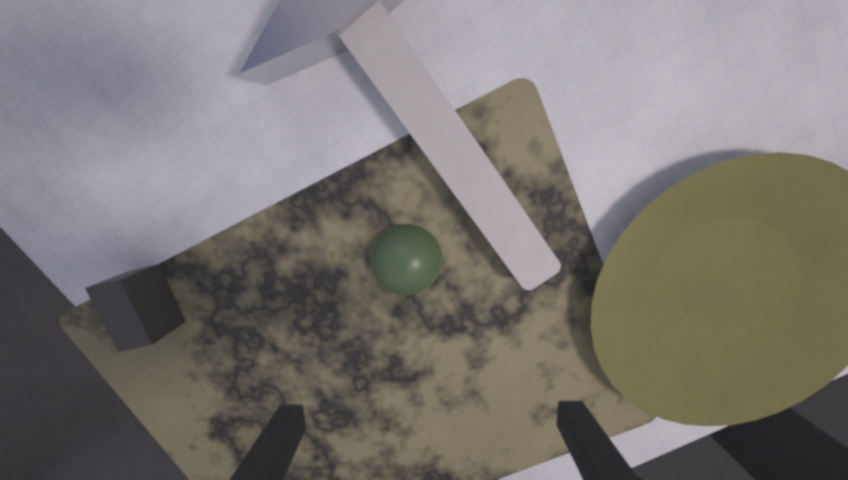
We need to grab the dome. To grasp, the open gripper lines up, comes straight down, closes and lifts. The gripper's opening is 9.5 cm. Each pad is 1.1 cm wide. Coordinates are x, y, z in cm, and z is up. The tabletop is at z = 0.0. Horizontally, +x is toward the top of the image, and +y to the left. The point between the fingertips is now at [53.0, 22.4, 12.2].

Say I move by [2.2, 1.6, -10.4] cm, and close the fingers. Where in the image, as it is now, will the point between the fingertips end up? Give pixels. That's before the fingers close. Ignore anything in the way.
[403, 267]

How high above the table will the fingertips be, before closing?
1.7 cm

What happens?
It slips out of the fingers as they lift.

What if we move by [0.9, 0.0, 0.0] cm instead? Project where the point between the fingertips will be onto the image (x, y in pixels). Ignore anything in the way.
[430, 394]

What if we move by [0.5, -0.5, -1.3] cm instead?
[443, 381]
